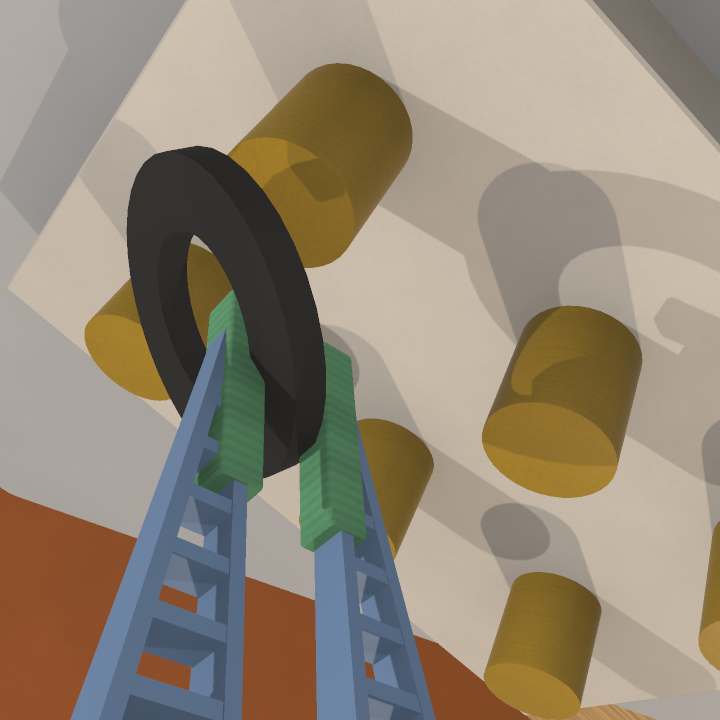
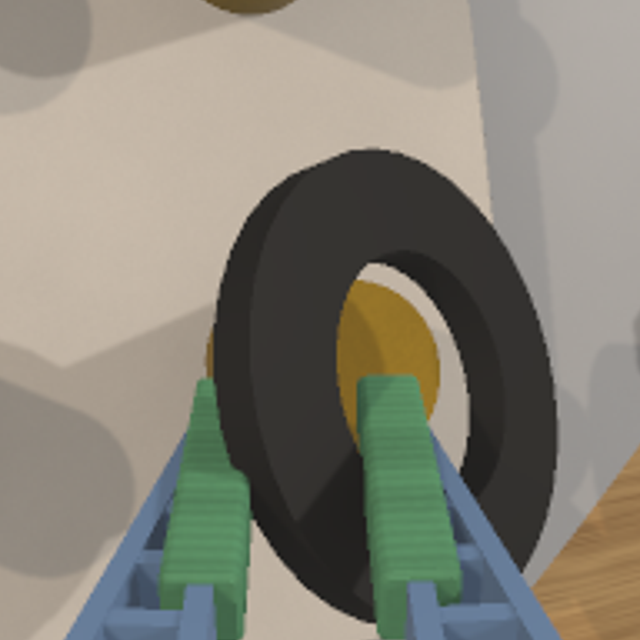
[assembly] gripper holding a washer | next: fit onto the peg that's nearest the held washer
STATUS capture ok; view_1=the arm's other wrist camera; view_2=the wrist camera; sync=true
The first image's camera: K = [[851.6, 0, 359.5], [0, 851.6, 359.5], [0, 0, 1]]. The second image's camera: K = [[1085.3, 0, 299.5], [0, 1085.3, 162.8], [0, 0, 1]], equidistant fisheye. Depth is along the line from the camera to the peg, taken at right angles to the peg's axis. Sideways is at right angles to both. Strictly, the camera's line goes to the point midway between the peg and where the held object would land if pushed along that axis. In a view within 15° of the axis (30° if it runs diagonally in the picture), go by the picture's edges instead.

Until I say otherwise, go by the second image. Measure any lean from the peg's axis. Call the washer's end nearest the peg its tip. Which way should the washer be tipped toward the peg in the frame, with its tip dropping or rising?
rising
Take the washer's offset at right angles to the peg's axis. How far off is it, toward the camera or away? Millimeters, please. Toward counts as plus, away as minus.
+4 mm
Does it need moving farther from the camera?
Yes.
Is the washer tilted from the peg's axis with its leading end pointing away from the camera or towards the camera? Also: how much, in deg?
Towards, 24.8°
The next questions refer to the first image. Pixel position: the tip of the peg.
[285, 206]
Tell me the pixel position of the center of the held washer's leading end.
[231, 313]
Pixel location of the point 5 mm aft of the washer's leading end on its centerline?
[202, 321]
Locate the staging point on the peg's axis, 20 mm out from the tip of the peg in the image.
[228, 274]
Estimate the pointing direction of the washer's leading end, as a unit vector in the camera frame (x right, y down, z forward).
[0.79, -0.29, 0.54]
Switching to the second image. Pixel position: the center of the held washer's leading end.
[390, 389]
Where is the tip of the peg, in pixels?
[350, 377]
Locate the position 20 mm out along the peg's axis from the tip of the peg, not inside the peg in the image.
[412, 394]
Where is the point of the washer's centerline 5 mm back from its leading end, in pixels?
[427, 381]
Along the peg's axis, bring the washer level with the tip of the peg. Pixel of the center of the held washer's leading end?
[319, 369]
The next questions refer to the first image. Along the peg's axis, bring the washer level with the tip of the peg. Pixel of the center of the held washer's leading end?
[297, 227]
